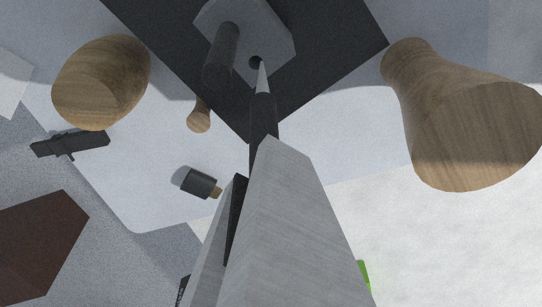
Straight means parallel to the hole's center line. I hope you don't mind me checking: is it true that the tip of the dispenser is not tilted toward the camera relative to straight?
No
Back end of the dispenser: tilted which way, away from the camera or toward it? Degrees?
Away from the camera, 7.2°
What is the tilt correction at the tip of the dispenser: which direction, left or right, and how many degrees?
Right, 1.7°
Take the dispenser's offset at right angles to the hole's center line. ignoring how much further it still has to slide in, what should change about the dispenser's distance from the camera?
make it farther
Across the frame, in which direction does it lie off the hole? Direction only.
right
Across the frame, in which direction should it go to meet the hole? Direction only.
left
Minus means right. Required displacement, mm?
2.8 mm
